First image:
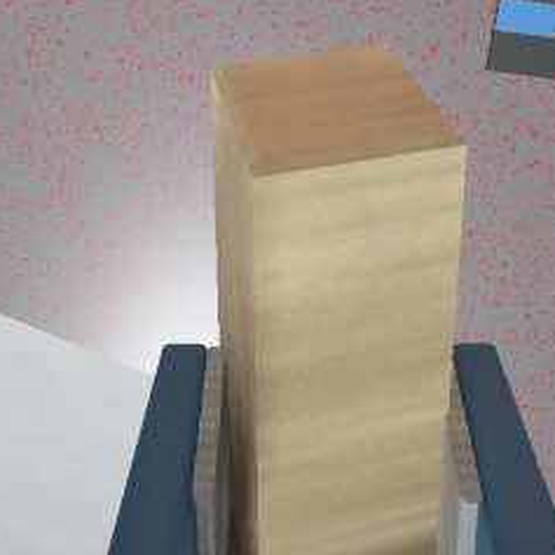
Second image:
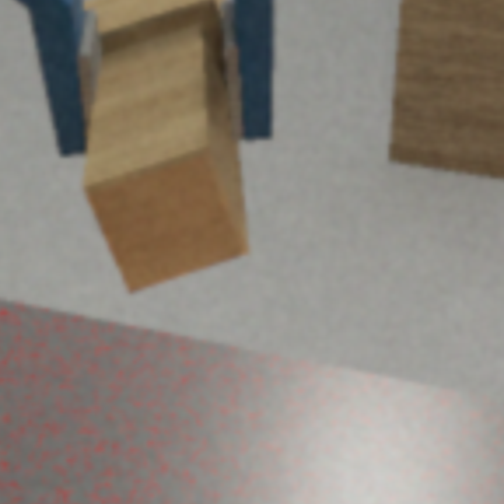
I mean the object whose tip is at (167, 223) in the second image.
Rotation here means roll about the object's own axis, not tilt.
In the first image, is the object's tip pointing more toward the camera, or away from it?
Toward

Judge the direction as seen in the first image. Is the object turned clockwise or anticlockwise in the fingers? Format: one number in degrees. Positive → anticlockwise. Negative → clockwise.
15

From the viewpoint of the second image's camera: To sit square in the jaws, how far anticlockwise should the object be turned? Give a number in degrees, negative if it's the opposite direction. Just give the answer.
-15

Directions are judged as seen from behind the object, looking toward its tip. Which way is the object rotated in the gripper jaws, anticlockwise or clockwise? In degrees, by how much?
Clockwise, 15°

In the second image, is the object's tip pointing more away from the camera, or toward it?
Toward
